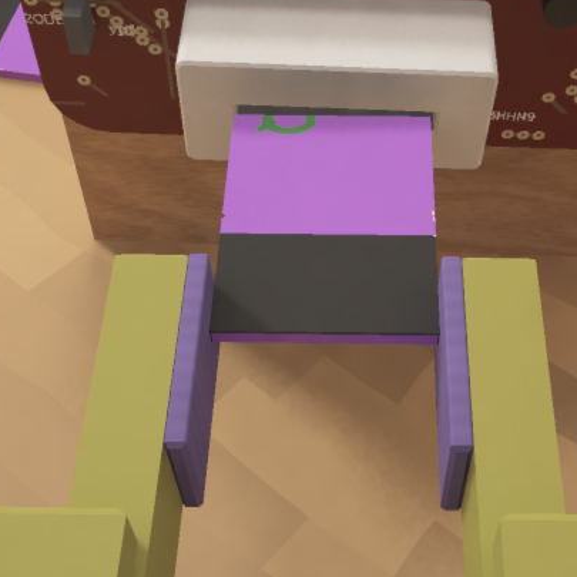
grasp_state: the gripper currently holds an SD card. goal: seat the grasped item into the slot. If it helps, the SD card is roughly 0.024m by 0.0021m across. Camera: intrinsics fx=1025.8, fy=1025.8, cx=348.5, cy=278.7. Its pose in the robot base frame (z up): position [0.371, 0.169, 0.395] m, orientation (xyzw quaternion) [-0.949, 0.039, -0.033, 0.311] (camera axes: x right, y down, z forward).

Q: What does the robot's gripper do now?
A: Roll the SD card 2° clockwise, as seen from its tail end. Shift the SD card 2.4 mm away from the camera. Then guide it straight in.
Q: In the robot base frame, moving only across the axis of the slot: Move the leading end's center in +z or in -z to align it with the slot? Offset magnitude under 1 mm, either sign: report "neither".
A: -z
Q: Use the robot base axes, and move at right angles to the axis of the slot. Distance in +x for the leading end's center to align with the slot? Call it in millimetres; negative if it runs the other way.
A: 0.4
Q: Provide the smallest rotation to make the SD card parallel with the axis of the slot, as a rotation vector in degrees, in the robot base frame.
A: [0, 0, 0]
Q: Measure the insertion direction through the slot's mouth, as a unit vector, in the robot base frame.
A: [0.11, 0.99, 0.00]
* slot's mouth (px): [335, 120]
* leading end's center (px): [332, 120]
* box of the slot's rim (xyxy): [235, 106, 436, 133]
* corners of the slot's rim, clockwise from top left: [235, 106], [436, 114], [433, 133], [236, 125]
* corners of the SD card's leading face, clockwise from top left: [233, 113], [430, 115], [429, 127], [235, 125]
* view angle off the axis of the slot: 45°
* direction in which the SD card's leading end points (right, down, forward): [0.02, -0.80, 0.59]
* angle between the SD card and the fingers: 0°
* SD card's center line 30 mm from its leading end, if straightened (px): [325, 323]
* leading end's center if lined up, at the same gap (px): [335, 134]
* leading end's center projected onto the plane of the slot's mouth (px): [332, 105]
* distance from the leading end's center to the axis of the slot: 2.5 mm
